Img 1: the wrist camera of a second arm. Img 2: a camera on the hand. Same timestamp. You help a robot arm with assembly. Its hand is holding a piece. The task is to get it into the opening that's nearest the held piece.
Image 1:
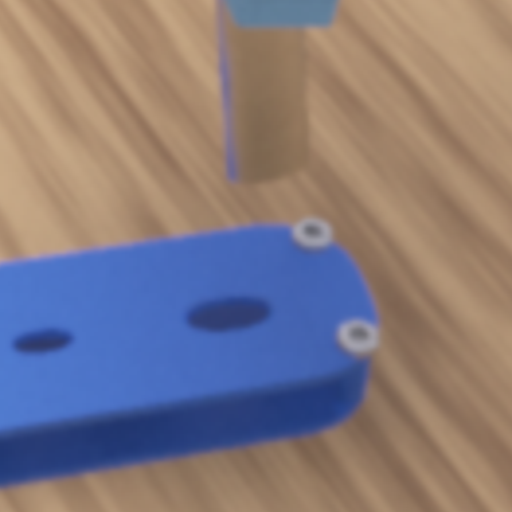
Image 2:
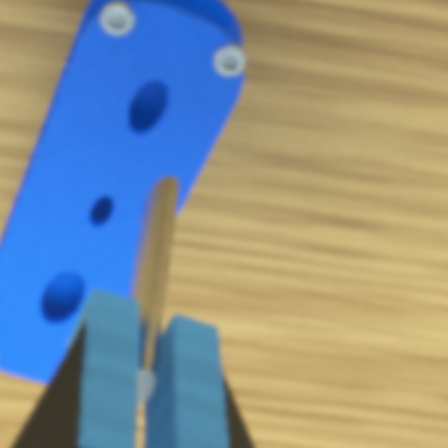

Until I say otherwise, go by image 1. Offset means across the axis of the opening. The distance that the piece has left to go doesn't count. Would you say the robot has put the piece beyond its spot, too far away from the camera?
No
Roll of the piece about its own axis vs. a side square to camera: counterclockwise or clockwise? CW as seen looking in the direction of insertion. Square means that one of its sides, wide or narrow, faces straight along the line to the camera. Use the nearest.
Counterclockwise
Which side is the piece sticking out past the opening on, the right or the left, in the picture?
right
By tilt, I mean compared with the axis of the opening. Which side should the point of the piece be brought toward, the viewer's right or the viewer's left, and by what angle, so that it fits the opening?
The viewer's left, 7°
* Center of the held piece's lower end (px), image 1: (268, 168)
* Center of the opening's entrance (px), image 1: (228, 312)
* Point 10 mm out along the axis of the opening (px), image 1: (233, 266)
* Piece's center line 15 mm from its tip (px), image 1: (264, 88)
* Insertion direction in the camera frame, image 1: [-0.06, 0.63, 0.77]
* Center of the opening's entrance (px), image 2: (147, 109)
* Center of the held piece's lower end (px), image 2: (161, 197)
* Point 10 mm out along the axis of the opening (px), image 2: (145, 136)
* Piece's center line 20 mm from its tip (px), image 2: (149, 277)
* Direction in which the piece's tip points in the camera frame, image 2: [0.10, -0.75, 0.66]
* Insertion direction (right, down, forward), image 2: [0.05, -0.68, 0.73]
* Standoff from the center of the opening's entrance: 32.3 mm
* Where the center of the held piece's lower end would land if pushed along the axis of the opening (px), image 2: (167, 104)
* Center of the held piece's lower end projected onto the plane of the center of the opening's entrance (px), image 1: (252, 324)
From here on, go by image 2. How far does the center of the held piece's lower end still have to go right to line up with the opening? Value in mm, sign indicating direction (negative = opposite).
-4.2
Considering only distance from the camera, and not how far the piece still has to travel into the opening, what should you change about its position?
Move it farther from the camera
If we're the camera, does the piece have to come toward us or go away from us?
away from us
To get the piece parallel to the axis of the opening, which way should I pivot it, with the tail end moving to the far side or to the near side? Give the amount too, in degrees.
6° to the near side
